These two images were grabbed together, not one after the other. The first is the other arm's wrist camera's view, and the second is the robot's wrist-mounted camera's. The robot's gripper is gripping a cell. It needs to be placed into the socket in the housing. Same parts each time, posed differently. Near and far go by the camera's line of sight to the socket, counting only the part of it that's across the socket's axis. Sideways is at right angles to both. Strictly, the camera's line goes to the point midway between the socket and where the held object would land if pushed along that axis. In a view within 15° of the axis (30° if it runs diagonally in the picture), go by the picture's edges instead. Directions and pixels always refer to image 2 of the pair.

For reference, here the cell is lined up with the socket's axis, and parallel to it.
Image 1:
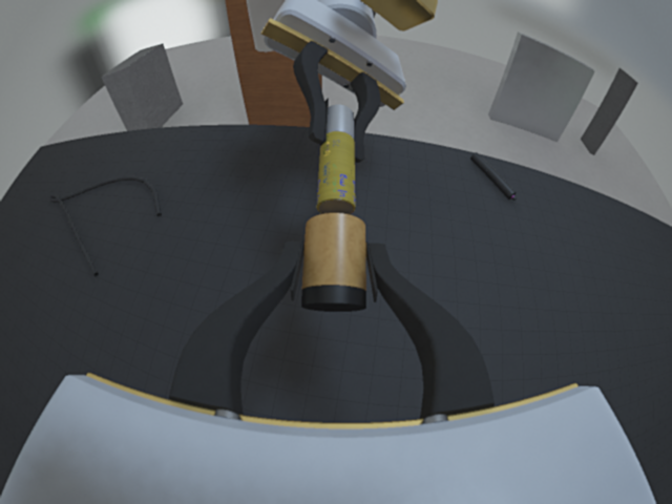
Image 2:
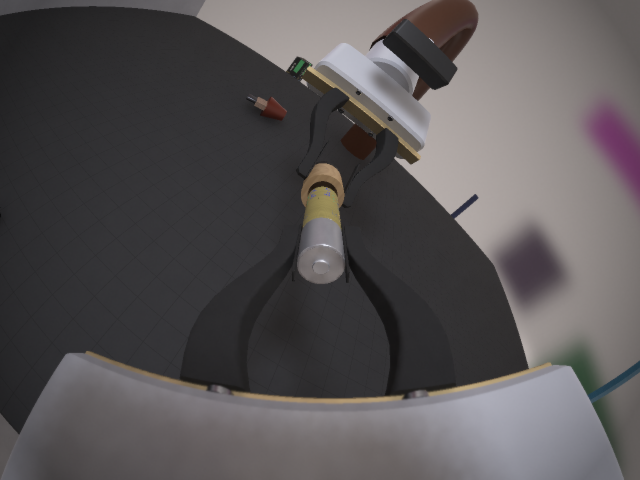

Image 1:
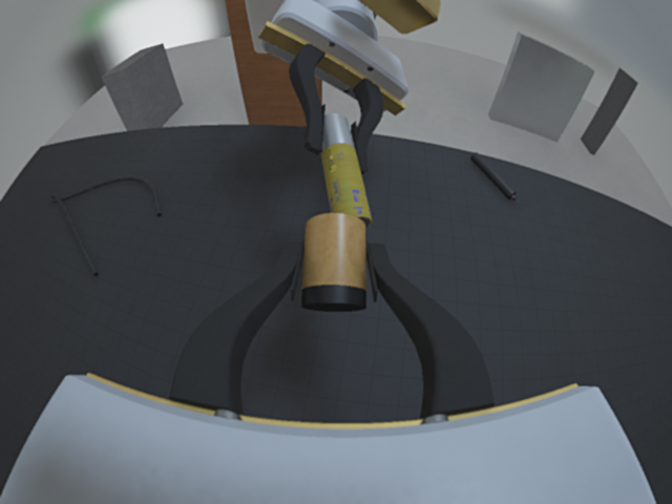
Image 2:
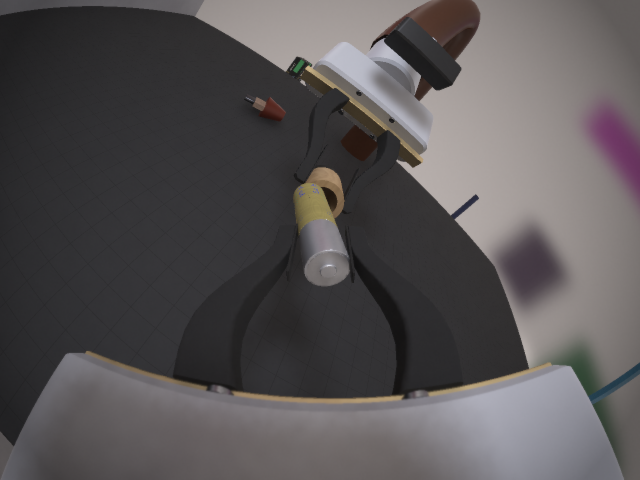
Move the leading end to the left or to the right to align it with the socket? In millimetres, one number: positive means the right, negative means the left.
7.8
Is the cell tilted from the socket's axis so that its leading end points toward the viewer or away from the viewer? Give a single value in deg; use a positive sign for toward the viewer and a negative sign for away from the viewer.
3
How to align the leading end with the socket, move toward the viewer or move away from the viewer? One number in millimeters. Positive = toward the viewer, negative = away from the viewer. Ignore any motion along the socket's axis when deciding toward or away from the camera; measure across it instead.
-2.9
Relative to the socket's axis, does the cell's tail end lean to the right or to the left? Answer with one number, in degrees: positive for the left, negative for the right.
-10
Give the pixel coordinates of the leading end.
(308, 197)
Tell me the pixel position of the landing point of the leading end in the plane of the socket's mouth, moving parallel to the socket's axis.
(308, 196)
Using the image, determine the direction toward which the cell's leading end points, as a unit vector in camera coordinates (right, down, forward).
[-0.15, -0.54, 0.83]

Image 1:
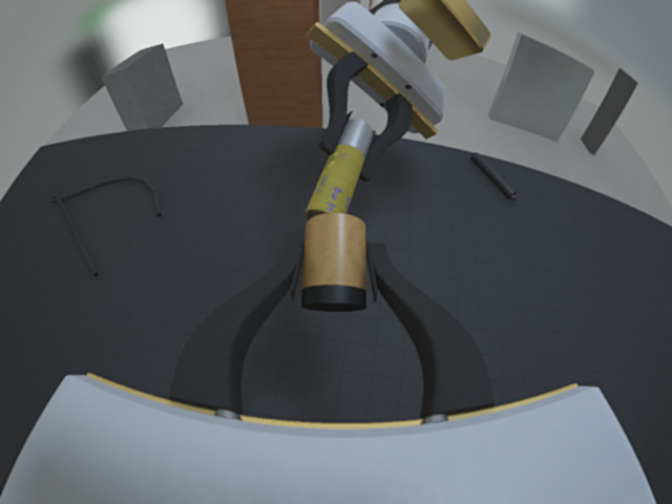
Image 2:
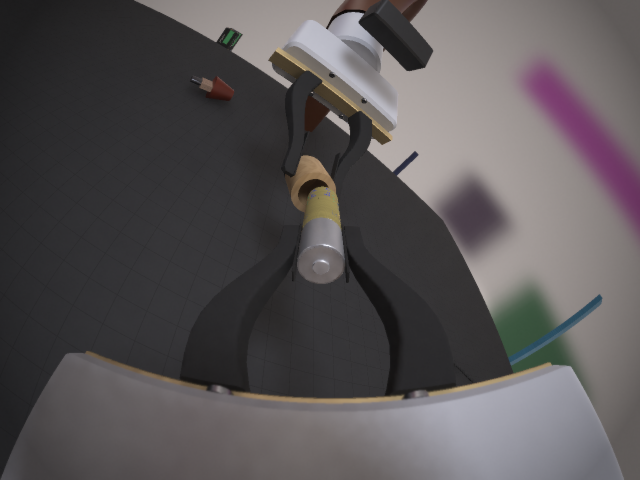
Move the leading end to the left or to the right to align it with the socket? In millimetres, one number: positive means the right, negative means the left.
-2.6
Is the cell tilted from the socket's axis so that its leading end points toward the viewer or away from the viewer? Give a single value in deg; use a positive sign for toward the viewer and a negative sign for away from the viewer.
-13
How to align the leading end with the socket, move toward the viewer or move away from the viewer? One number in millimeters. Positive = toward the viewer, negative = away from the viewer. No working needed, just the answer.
5.4
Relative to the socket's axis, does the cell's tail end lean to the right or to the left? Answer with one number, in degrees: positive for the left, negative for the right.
10
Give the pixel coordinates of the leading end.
(322, 201)
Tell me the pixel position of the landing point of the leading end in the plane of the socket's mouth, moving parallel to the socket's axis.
(321, 198)
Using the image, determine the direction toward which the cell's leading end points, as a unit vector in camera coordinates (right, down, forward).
[0.02, -0.48, 0.88]

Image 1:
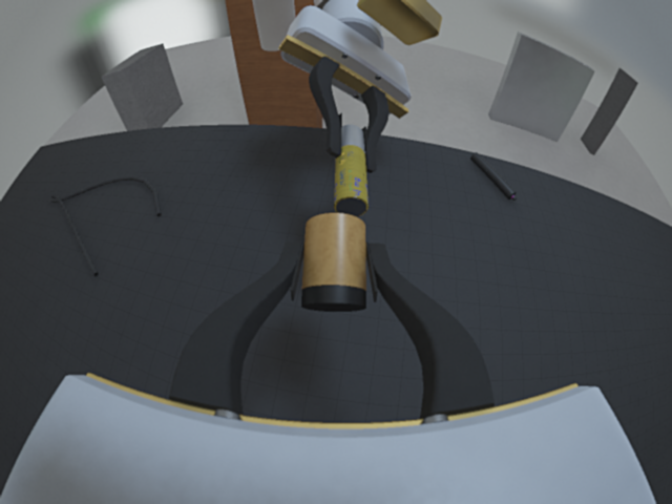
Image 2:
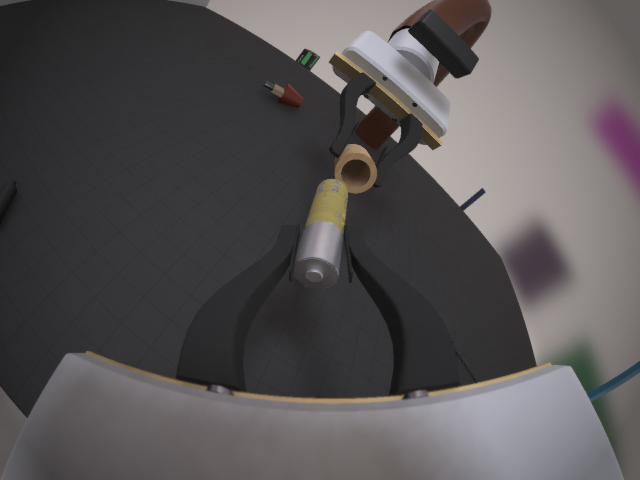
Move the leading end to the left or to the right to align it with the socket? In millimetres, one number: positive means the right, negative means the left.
15.8
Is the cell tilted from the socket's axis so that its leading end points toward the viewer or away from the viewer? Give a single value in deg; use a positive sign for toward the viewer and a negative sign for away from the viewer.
6
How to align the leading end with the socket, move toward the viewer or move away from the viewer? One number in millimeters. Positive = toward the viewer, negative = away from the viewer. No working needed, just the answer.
3.7
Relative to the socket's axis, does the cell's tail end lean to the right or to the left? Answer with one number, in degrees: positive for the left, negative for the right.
7
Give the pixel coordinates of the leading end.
(332, 192)
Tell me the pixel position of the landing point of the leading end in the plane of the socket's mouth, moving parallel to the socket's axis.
(332, 182)
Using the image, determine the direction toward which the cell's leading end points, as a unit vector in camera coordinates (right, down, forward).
[0.14, -0.61, 0.78]

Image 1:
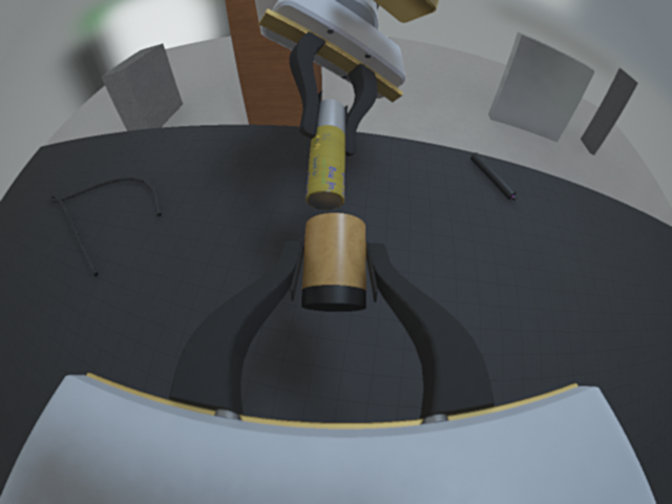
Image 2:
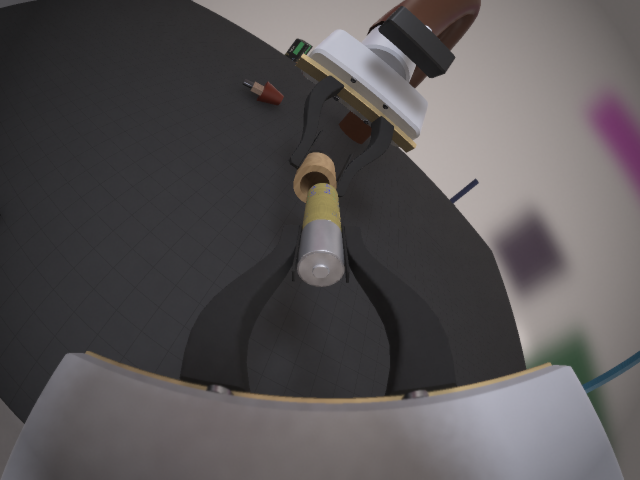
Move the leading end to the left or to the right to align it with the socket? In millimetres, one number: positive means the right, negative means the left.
-5.1
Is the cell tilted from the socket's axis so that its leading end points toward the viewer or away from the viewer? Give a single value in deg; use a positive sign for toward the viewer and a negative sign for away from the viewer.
0
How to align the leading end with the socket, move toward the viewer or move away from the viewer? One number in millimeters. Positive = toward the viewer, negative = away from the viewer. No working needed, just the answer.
1.8
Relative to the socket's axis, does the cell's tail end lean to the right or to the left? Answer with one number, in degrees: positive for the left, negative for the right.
0
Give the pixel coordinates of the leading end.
(322, 197)
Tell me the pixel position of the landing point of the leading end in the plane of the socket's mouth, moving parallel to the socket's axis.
(322, 188)
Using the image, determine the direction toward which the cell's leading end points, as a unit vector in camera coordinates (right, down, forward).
[0.02, -0.54, 0.84]
